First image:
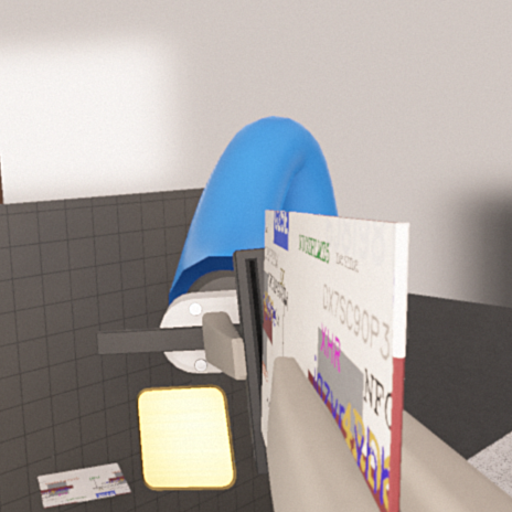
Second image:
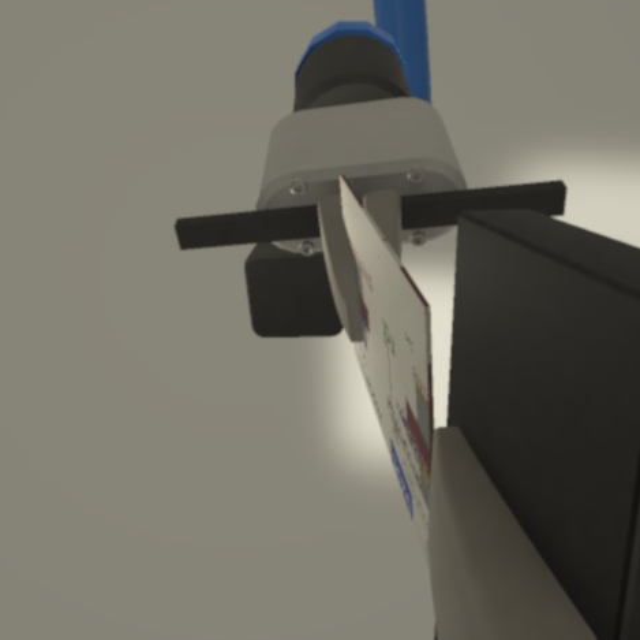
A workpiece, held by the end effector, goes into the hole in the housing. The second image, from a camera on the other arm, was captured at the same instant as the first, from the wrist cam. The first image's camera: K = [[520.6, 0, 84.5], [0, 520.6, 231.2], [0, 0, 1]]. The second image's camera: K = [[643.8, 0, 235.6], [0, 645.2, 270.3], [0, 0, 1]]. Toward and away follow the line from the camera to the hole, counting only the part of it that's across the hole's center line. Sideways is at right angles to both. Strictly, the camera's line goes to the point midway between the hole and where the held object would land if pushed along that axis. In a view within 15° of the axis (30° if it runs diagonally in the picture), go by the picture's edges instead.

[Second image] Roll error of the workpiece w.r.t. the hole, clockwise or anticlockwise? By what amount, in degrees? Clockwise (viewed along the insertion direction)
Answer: Clockwise, 6°

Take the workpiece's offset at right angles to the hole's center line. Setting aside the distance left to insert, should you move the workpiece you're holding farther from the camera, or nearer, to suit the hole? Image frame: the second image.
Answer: Nearer

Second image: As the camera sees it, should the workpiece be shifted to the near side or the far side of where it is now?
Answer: the near side

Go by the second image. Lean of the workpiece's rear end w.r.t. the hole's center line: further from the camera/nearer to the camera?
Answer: Nearer

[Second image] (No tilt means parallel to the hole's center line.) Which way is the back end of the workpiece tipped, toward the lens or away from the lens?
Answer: Toward the lens

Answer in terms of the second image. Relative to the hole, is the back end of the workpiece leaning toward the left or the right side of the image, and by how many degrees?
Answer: Toward the right side, 5 degrees

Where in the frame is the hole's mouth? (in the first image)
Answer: [261, 360]

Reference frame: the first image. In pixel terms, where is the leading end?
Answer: [265, 321]

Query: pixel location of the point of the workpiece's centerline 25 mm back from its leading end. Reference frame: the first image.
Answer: [280, 349]

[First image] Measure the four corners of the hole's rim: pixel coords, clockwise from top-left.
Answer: [247, 262], [254, 262], [275, 460], [268, 460]

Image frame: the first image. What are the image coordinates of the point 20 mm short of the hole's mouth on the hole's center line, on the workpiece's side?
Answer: [267, 374]

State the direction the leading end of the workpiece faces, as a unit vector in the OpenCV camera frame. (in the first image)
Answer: [0.22, -0.05, 0.98]

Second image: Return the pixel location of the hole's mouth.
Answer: [476, 450]

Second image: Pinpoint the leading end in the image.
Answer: [433, 460]

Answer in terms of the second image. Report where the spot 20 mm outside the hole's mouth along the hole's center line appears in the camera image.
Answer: [427, 383]

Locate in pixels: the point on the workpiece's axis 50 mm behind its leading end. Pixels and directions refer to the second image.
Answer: [373, 322]

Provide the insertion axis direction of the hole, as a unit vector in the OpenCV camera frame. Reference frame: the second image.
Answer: [0.02, 0.25, -0.97]

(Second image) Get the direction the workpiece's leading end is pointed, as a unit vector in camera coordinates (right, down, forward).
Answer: [-0.01, 0.36, -0.93]

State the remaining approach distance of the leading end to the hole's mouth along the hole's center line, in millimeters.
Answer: 18.5 mm

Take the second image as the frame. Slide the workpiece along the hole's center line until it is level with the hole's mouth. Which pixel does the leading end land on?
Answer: [477, 535]

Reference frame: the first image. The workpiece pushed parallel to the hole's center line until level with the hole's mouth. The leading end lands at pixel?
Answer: [260, 314]
